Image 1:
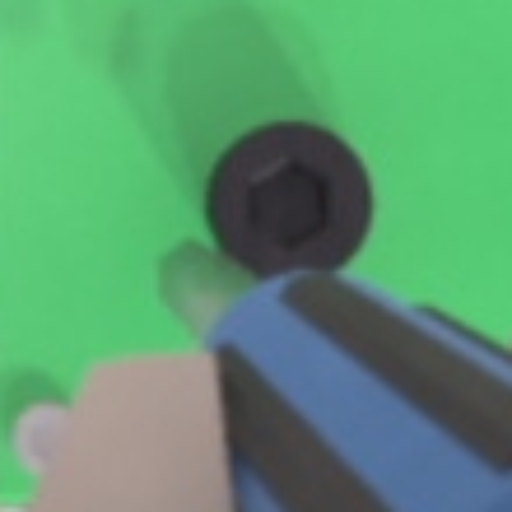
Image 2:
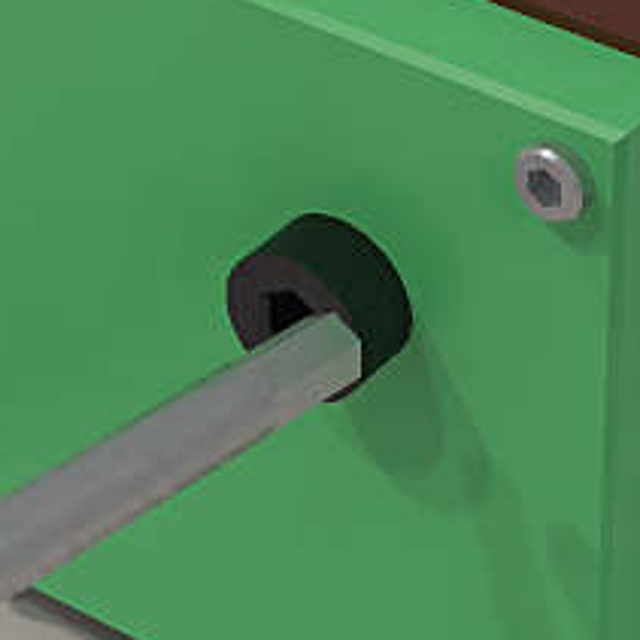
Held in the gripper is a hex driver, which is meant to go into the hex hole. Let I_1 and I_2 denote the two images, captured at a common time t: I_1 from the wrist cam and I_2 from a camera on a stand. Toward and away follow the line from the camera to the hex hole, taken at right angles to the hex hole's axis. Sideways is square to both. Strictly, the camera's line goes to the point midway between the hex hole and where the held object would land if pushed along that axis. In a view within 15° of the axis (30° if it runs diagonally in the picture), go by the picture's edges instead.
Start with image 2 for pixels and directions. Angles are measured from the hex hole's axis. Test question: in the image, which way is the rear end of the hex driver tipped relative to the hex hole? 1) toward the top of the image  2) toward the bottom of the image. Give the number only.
1

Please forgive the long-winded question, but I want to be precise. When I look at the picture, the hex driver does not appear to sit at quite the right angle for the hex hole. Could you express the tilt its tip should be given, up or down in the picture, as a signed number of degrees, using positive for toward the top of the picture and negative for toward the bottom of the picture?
+7°

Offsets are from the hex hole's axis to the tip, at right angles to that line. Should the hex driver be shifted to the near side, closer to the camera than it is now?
No
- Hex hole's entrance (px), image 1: (290, 203)
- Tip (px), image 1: (190, 275)
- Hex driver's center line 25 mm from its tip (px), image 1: (227, 311)
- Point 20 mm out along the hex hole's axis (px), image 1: (307, 200)
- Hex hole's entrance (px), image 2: (293, 329)
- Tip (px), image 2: (337, 344)
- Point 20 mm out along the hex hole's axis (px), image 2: (130, 462)
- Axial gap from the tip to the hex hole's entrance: 5.3 mm
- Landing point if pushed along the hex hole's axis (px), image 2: (378, 310)
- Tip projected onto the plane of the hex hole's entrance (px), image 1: (188, 274)
